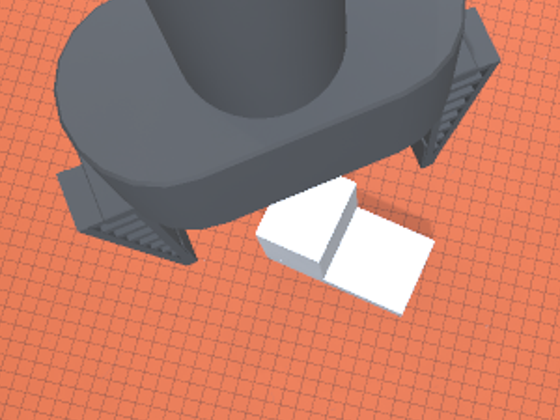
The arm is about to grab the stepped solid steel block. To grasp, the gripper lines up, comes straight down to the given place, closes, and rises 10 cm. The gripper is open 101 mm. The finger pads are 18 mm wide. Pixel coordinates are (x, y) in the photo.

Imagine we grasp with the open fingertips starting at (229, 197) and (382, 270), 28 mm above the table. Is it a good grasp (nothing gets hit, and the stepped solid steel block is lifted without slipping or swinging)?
Yes
